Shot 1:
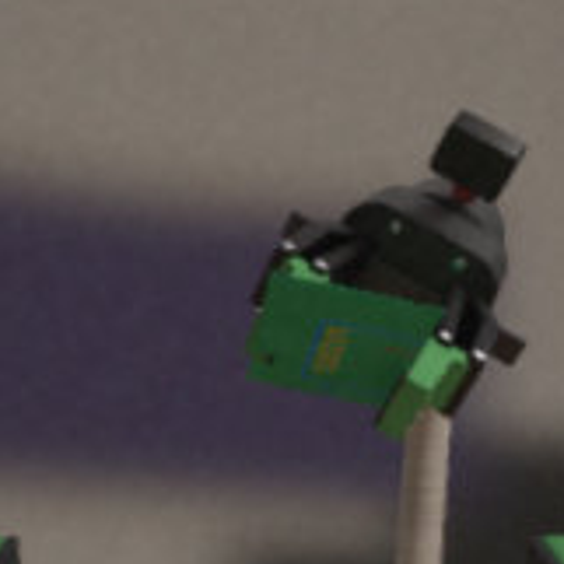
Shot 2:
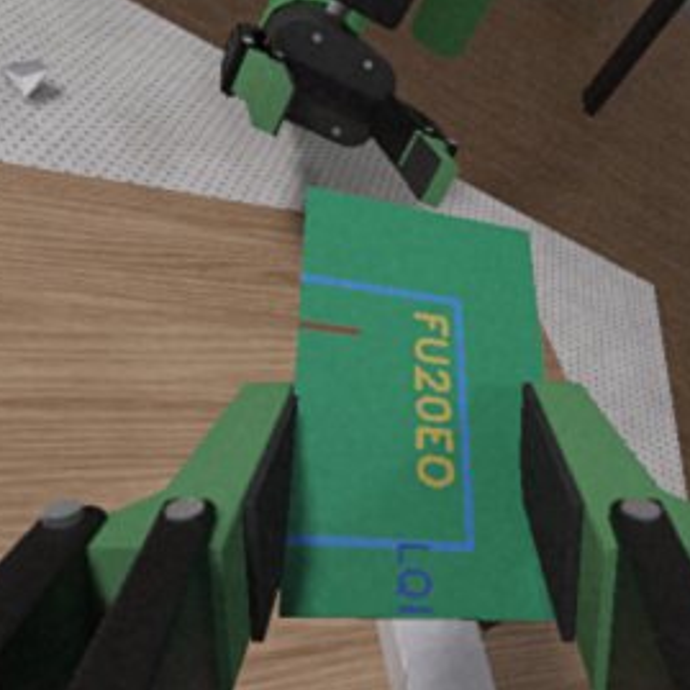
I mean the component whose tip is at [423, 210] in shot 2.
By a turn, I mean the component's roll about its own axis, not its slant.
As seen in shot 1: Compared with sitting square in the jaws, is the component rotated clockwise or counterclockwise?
Counterclockwise

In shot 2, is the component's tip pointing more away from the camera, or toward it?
Away
